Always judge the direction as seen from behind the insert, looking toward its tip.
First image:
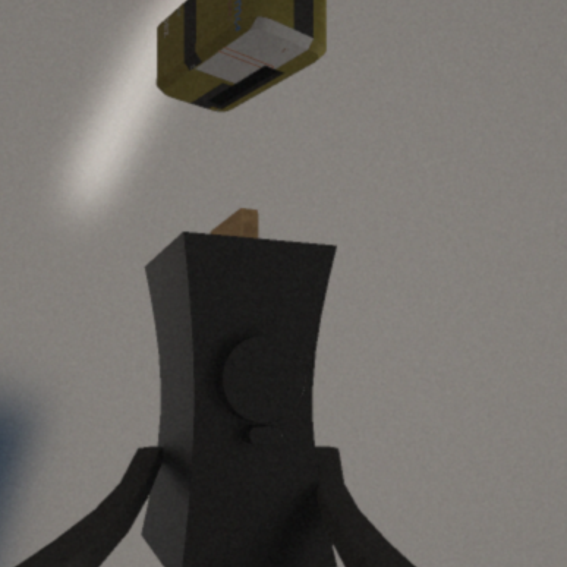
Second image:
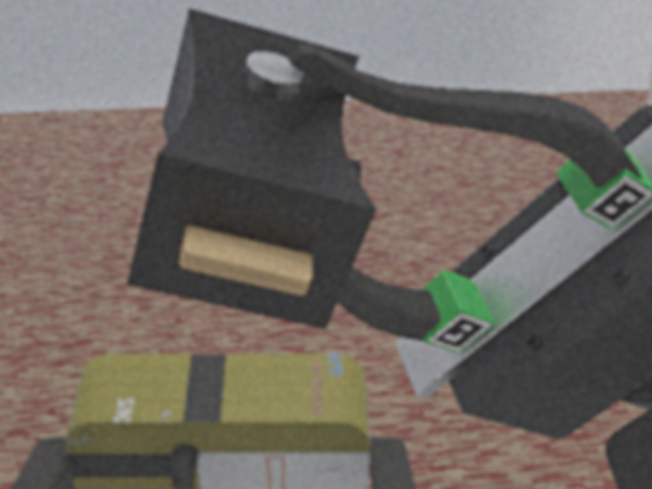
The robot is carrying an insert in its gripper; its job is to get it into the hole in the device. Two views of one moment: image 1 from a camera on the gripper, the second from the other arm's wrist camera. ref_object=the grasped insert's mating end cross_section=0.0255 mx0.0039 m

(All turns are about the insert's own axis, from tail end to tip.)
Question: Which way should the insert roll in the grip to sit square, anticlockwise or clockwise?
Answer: anticlockwise

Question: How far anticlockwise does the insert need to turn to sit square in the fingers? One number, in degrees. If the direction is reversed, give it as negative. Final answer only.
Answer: 22
